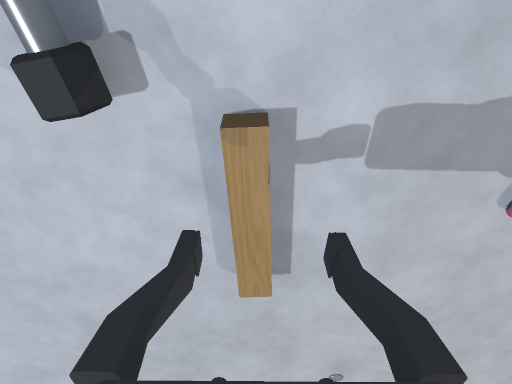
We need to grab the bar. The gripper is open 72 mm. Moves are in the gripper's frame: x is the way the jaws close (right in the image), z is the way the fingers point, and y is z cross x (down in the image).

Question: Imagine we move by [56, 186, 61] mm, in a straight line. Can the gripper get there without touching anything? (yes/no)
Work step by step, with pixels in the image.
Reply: Path of the gripper's tip: [263, 244] to [306, 327]
Height above the table: 95 mm to 34 mm
Nothing is in the way.
Answer: yes
